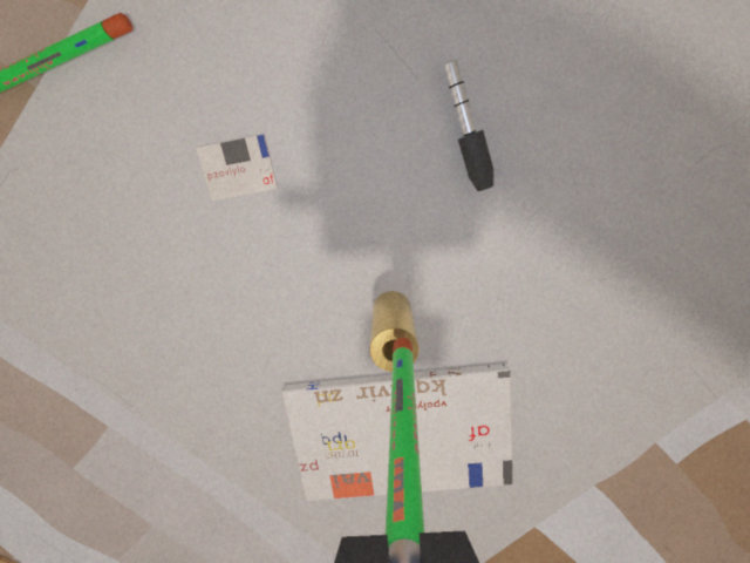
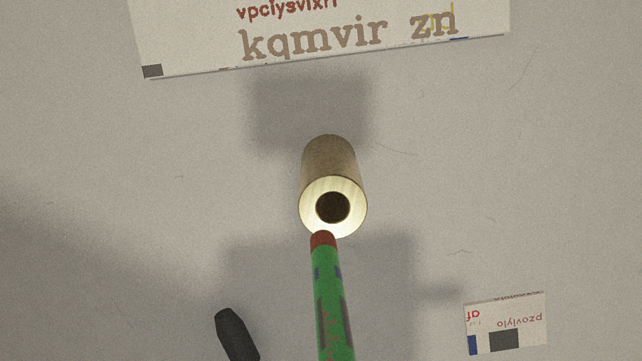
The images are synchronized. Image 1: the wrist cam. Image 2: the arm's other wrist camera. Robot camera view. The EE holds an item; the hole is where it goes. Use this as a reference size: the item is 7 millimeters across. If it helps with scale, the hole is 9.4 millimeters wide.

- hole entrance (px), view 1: (394, 350)
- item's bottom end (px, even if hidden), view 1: (402, 345)
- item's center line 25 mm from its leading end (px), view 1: (403, 378)
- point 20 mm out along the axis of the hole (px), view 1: (395, 377)
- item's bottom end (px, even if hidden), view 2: (322, 239)
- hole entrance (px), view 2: (332, 207)
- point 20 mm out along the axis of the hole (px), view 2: (335, 238)
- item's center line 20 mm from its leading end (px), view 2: (327, 278)
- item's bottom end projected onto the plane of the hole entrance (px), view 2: (322, 228)
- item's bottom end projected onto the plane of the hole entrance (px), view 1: (402, 336)

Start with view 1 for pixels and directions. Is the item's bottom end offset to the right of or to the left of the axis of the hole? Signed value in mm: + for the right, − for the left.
4

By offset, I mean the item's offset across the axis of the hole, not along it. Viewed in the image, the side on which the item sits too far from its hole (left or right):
Right

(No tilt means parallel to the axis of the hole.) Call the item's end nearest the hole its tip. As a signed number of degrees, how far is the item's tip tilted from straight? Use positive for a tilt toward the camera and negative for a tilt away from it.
-3°

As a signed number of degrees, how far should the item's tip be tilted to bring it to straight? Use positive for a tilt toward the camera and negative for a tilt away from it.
+3°

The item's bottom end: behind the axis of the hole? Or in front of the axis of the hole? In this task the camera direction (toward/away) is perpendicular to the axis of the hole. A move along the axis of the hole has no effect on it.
in front

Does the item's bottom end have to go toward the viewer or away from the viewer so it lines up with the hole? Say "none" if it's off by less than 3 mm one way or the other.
away

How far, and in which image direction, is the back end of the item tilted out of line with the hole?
2° to the left

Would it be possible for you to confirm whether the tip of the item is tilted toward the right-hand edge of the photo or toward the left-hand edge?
It is tilted toward the right-hand edge.
